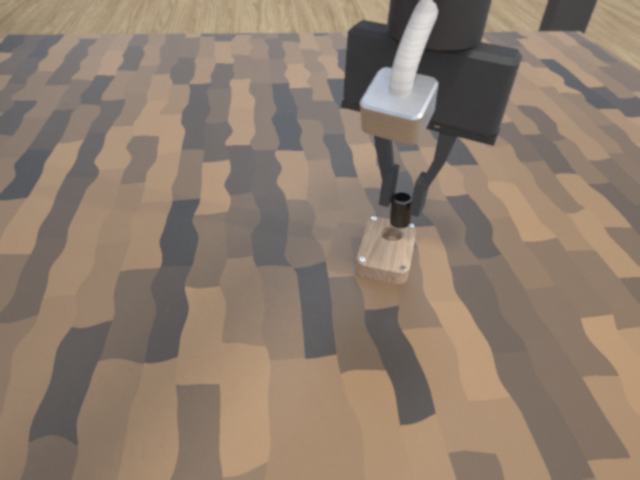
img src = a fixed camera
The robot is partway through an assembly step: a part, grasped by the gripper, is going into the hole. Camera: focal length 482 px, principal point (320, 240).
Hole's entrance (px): (391, 232)
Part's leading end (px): (399, 221)
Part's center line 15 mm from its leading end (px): (401, 208)
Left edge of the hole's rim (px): (380, 231)
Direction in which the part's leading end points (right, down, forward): [0.03, 0.74, 0.67]
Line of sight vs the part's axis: 50 degrees
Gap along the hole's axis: 17.0 mm
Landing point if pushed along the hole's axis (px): (397, 236)

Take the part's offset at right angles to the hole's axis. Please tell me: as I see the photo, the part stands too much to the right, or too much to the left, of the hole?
Too much to the right

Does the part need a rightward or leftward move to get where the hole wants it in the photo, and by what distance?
Leftward, 5.5 mm

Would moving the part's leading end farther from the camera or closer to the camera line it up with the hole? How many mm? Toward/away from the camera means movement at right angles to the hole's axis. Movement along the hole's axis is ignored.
3.4 mm farther

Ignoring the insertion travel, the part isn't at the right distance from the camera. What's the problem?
It's too close to the camera.
